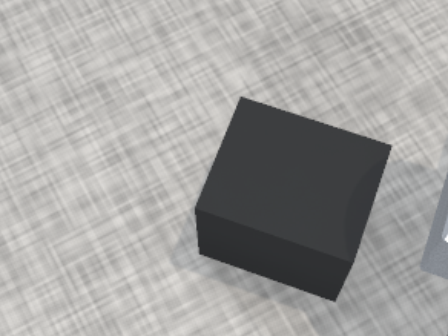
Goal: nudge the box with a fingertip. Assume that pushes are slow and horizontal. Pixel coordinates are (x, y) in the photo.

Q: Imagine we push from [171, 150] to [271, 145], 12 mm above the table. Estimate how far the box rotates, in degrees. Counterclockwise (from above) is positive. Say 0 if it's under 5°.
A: -24
